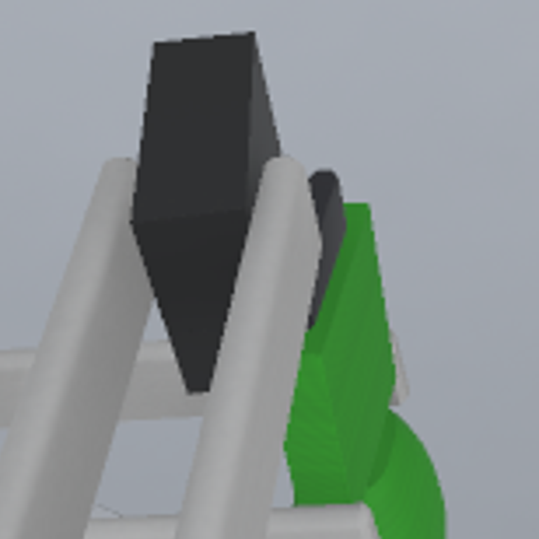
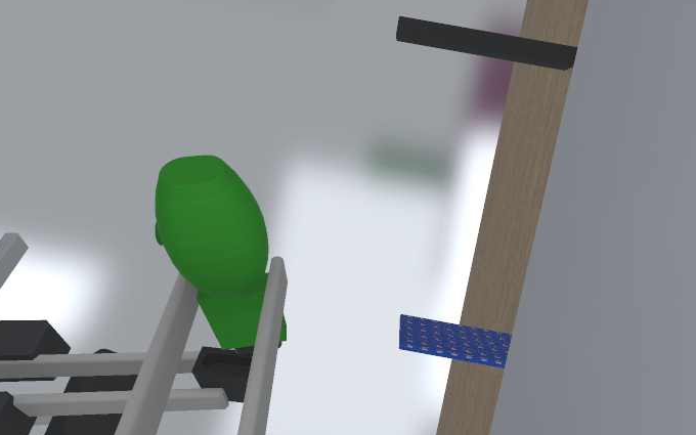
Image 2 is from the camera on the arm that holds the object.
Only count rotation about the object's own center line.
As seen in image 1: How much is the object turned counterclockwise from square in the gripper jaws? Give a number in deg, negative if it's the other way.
-6
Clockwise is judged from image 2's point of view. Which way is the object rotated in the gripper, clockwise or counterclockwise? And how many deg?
counterclockwise, 6 degrees
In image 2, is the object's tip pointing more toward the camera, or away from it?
away
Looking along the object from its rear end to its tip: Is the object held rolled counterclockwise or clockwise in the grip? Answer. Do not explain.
counterclockwise
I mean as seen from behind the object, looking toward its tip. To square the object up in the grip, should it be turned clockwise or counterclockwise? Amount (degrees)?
clockwise, 6 degrees
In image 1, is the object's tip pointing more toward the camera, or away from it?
toward
